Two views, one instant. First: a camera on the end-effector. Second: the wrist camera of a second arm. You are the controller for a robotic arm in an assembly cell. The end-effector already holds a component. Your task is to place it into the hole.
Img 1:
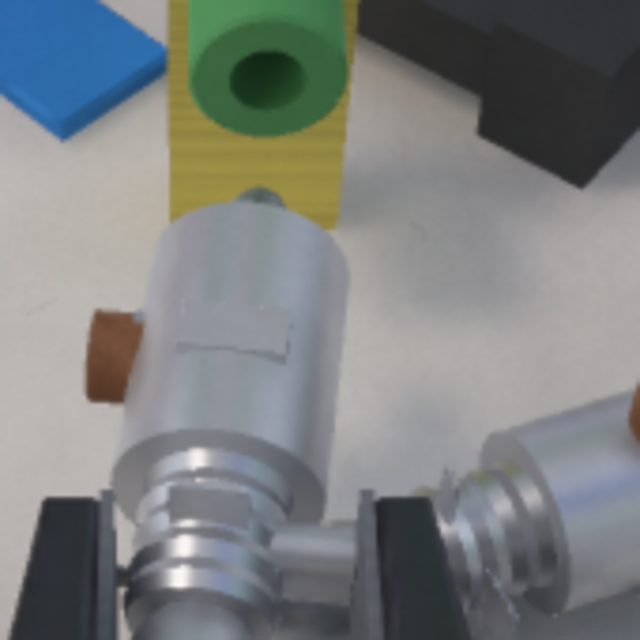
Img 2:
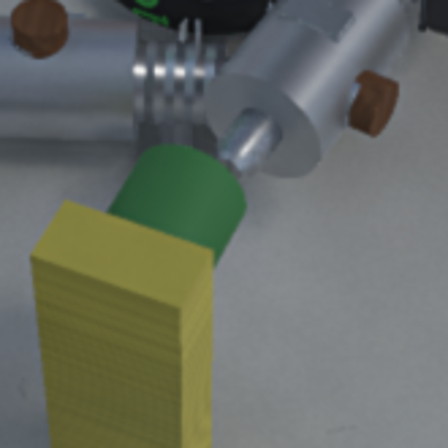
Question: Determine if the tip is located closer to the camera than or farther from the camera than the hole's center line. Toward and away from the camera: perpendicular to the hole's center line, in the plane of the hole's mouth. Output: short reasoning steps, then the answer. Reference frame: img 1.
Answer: Img 1: tip at (260, 203), hole at (267, 80)
Img 2: tip at (227, 169), hole at (193, 185)
Let g be the gap along the axis, d the offset away from img 1's camera, and s the offset to the right in img 1
s ≈ -0.9 mm
In img 1 it looks 9.6 mm out along the axis: 0.67 g + 0.74 d = 9.6
In img 2 it looks 3.4 mm out along the axis: 0.81 g - 0.57 d - 0.16 s = 3.4
Solving: g = 8.0 mm, d = 5.7 mm
Final answer: farther

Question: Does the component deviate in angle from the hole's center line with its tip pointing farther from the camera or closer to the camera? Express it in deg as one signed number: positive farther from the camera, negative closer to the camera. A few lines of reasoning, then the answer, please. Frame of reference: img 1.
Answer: If it were straight, the component would be seen about 46° from end-on
It's seen about 46° from end-on
Its tail end leans 46 - 46 = 0°
Final answer: 0

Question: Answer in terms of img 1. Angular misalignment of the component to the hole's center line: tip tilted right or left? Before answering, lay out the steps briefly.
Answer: Tip at (260, 203)
30 mm back along its center line: (216, 501)
If it were straight, that would be at (269, 504)
The difference has a component of 52.4 px left
At about 13.82 px/mm, that's 52.4 / 13.82 = 3.8 mm
Its tail end leans asin(3.8 / 30) = 7° that way, so its tip points right
Final answer: right
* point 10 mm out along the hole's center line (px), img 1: (270, 169)
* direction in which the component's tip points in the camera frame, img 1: [0.13, -0.83, 0.55]
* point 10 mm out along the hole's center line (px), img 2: (229, 123)
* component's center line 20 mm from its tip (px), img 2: (313, 61)
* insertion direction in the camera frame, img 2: [-0.40, 0.72, -0.56]
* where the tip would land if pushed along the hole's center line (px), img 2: (198, 219)
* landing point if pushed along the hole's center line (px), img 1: (258, 133)

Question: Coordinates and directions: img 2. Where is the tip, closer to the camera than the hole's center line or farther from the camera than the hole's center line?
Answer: farther

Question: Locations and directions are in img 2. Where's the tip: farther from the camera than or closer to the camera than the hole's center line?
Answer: farther
